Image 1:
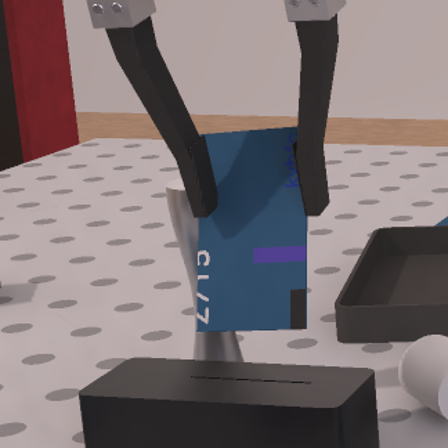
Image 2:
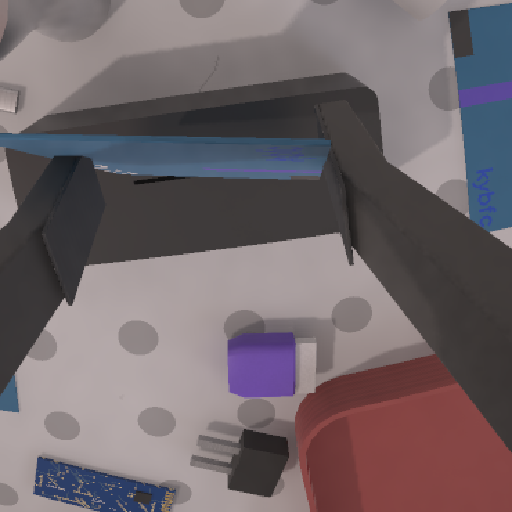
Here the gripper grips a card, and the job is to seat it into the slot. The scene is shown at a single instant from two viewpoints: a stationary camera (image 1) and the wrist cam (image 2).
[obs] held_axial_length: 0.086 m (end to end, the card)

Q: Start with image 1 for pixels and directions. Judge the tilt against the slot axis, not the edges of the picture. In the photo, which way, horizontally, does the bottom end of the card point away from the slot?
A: Left
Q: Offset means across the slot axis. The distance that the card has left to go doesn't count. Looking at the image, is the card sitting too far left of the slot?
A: No
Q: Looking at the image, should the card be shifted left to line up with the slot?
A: Yes
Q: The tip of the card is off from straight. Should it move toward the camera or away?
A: away
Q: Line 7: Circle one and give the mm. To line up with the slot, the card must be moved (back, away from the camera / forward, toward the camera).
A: Forward, toward the camera, 4 mm
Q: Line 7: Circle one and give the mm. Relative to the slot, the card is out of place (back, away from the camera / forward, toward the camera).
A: Back, away from the camera, 4 mm
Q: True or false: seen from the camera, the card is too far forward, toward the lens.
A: False
